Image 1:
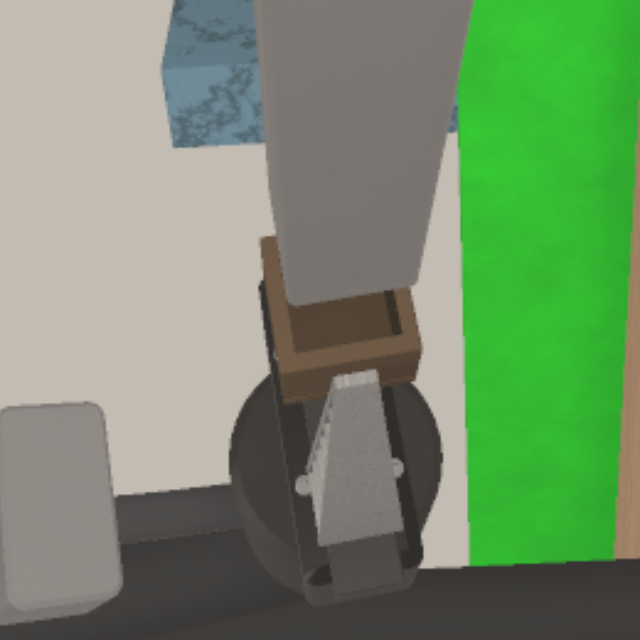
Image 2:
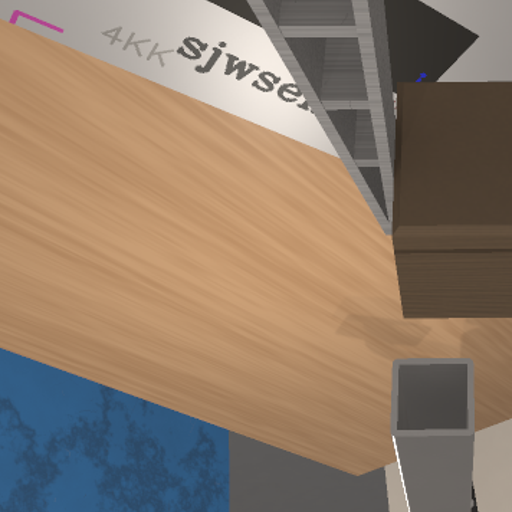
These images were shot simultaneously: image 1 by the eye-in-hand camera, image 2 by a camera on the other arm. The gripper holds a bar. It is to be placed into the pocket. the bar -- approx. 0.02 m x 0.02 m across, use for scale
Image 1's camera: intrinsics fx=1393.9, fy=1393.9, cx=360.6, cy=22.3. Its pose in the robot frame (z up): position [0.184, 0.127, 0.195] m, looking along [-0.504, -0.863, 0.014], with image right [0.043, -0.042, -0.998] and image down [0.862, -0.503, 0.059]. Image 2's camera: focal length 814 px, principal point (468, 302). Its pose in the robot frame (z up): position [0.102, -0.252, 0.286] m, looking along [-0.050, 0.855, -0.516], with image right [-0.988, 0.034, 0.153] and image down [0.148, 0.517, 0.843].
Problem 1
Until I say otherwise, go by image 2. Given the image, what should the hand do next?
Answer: Shift the bar 11.3 mm to the right and 2.2 mm further from the camera. Then push it straight in.
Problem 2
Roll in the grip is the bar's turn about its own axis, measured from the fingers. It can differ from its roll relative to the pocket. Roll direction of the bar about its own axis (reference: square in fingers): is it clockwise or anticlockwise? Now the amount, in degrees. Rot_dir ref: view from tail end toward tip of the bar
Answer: Anticlockwise, 9°
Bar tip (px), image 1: (342, 233)
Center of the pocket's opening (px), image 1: (339, 291)
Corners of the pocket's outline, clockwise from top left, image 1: (278, 249), (382, 232), (402, 334), (295, 353)
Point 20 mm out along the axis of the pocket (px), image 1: (340, 258)
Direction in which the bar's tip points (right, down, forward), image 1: [-0.03, 0.48, 0.88]
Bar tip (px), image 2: (432, 396)
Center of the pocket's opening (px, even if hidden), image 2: (486, 246)
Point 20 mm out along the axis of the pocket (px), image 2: (483, 300)
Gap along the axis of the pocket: 64.8 mm
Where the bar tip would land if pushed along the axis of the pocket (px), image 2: (420, 258)
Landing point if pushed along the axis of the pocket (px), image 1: (338, 349)
